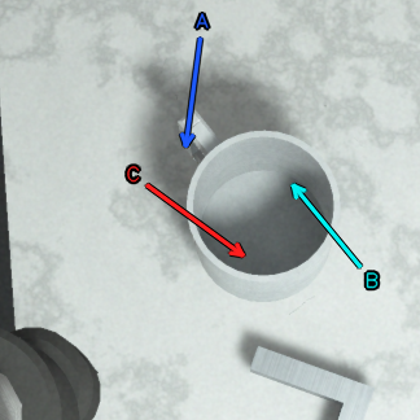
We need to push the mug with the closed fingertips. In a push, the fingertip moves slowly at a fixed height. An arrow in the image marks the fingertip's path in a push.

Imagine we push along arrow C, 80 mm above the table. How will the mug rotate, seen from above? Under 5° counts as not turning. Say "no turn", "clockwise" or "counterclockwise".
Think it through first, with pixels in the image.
The push goes from (147, 185) to (242, 254).
In the image, it goes mostly right.
The center of mass is at (256, 214). Projected to the push's height, it's at (256, 203).
The push's line passes below the center of mass.
Pushing right, below the center of mass, turns it counterclockwise.
Answer: counterclockwise
